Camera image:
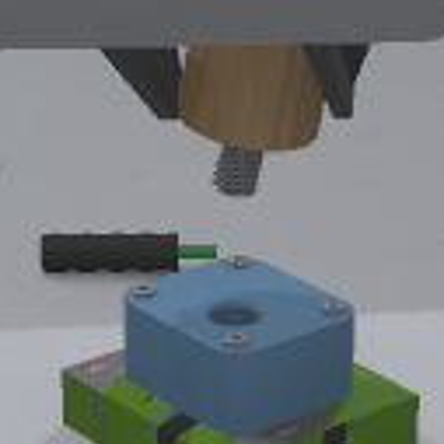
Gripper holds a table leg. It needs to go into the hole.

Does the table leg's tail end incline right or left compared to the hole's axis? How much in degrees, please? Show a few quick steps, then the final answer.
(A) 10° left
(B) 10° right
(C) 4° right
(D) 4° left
Bottom at [233, 188]
30 mm back along its center line: [258, 59]
If it were straight, that would be at [233, 54]
The difference has a component of 25.0 px right
At about 4.79 px/mm, that's 25.0 / 4.79 = 5.2 mm
Its tail end leans asin(5.2 / 30) = 10° that way, so its bottom points left
Answer: B
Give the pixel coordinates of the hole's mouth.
[234, 313]
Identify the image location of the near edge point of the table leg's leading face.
[233, 197]
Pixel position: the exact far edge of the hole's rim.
[234, 303]
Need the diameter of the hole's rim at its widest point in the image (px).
52 px
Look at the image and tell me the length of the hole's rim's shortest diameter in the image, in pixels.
22 px
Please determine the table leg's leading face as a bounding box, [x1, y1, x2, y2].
[211, 178, 255, 198]
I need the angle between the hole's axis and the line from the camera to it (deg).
66°
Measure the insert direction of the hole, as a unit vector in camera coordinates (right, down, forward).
[0.01, 0.91, 0.42]
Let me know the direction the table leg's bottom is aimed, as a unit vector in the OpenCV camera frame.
[-0.17, 0.87, 0.46]
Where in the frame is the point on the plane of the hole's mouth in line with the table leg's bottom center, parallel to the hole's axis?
[233, 317]
